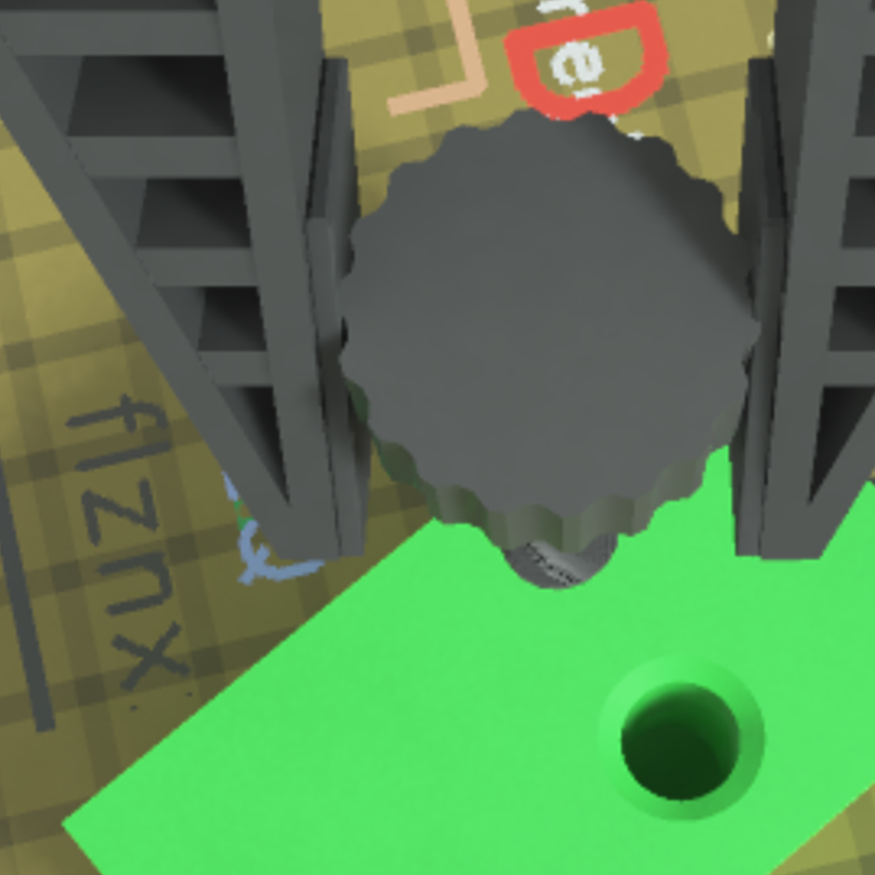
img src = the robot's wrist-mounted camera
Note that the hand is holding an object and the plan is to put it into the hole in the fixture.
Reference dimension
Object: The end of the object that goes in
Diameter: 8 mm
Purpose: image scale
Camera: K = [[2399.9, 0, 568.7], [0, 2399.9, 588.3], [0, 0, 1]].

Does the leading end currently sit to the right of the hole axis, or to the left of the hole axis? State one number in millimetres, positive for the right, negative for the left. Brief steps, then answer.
Leading end at (557,530), hole at (681,737)
Gap along the axis ≈ 35.3 mm
Pushed straight in, it lands at (559,629)
Its miss has a component of 121.7 px to the left
Scale that way ≈ 12.86 px/mm
Offset = 121.7 / 12.86 = 9.5 mm
Answer: -9.5
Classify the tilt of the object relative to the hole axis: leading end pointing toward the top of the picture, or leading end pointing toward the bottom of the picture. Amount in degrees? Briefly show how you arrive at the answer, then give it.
Leading end at (557,530)
30 mm back along its center line: (551,404)
If it were straight, that would be at (555,402)
The difference has a component of 1.8 px toward the bottom of the picture
At about 18.79 px/mm, that's 1.8 / 18.79 = 0.1 mm
Its back end leans asin(0.1 / 30) = 0° that way
Answer: 0°
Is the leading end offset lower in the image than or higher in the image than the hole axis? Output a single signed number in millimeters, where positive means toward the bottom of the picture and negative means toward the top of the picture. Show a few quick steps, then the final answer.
Leading end at (557,530), hole at (681,737)
Gap along the axis ≈ 35.3 mm
Pushed straight in, it lands at (559,629)
Its miss has a component of 108.3 px toward the top of the picture
Scale that way ≈ 12.71 px/mm
Offset = 108.3 / 12.71 = 8.5 mm
Answer: -8.5
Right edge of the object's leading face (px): (617,530)
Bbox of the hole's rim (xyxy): [621, 678, 742, 798]
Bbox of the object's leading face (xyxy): [497, 472, 617, 589]
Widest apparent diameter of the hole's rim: 121 px
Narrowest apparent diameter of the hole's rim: 119 px
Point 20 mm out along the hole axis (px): (695,699)
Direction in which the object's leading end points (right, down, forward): [0.00, 0.19, 0.98]
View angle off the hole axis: 8°
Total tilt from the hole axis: 0°
